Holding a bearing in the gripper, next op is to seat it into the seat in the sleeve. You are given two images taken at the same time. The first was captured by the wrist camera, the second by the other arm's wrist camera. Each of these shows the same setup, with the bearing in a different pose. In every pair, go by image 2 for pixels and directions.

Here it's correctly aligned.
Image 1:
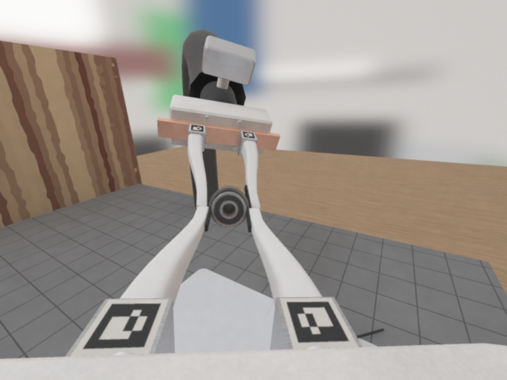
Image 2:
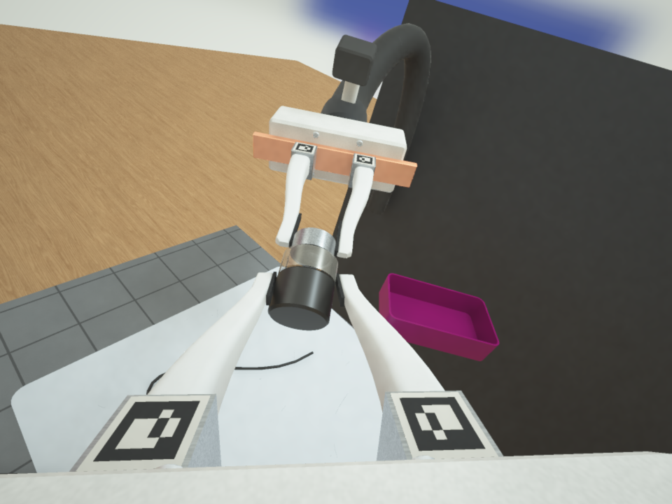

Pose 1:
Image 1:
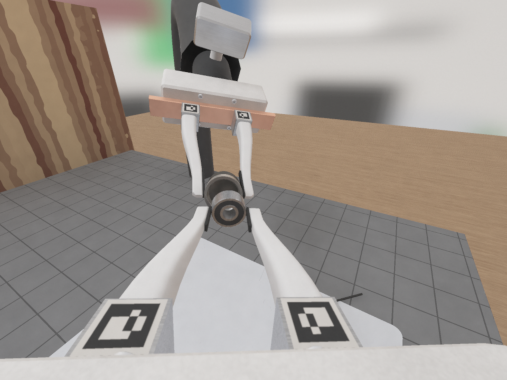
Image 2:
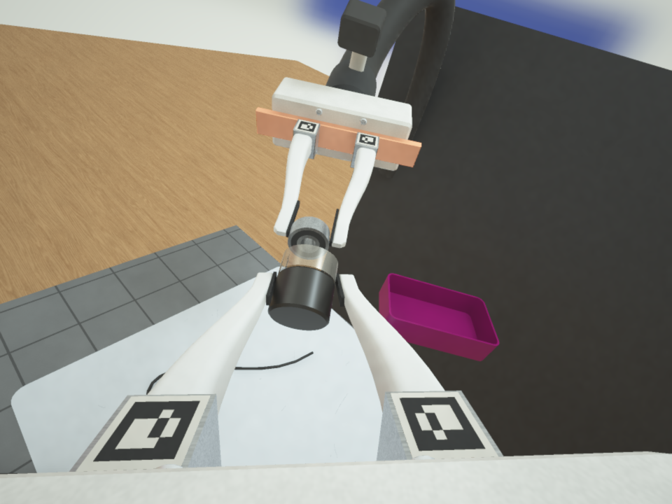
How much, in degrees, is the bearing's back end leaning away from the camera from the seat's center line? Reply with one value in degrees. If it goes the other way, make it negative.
15.2
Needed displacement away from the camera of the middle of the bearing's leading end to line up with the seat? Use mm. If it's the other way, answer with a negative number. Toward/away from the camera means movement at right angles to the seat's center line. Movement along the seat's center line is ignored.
-4.0
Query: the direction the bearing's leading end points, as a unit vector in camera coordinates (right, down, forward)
[-0.04, 0.65, -0.76]

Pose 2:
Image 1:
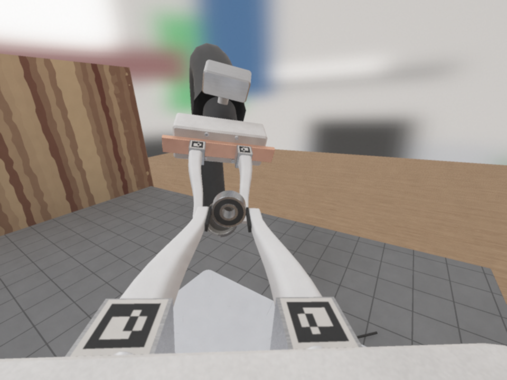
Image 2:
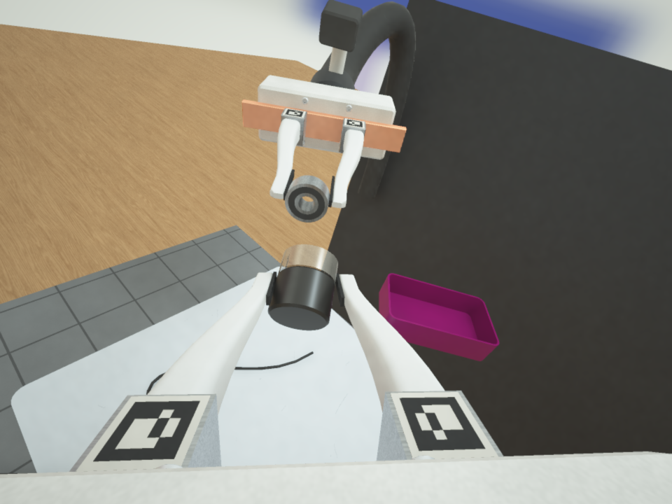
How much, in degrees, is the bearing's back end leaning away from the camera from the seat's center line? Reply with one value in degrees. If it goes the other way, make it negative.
18.2
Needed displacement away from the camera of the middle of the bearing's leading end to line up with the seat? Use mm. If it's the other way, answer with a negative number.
13.6
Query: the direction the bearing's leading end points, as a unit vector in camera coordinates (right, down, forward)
[-0.06, 0.60, -0.79]

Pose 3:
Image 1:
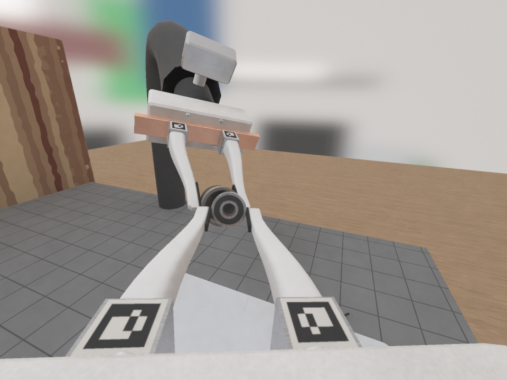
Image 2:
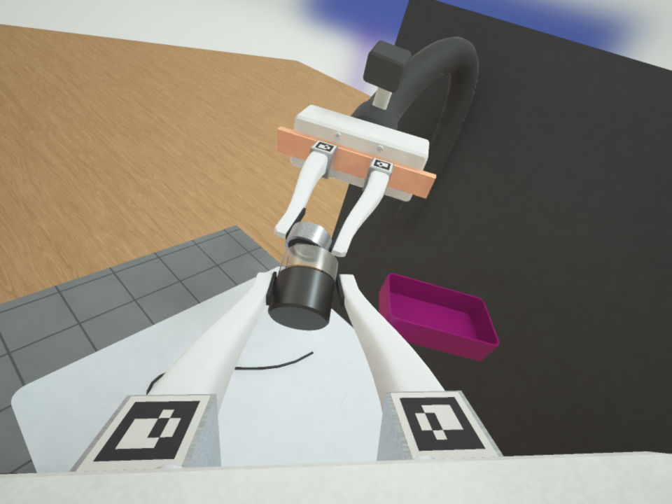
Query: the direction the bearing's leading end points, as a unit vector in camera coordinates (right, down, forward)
[-0.30, 0.77, -0.56]

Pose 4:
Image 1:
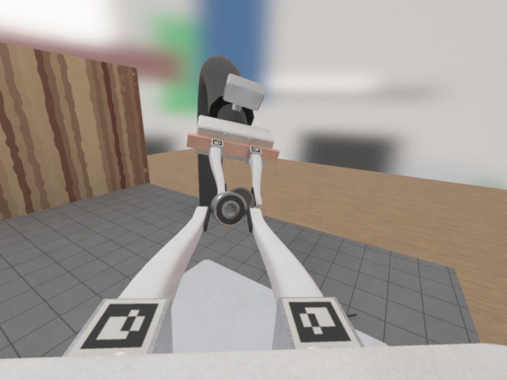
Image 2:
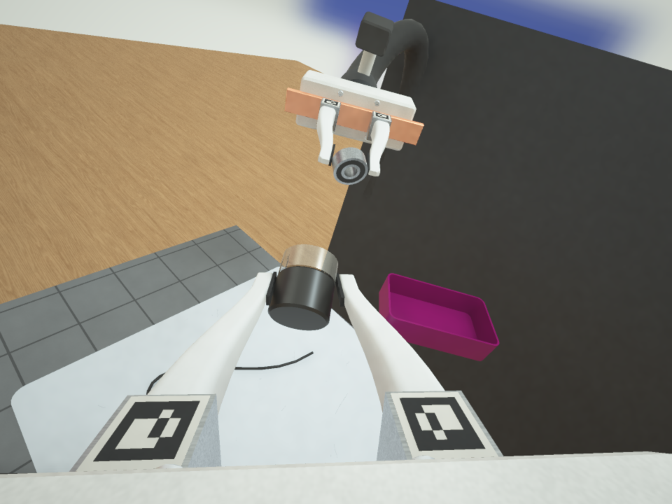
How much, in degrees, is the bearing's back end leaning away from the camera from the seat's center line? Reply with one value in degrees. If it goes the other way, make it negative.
-0.5
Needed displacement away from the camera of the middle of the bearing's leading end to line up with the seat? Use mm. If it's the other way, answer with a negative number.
-0.4
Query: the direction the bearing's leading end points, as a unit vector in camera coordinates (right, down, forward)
[0.13, 0.84, -0.53]
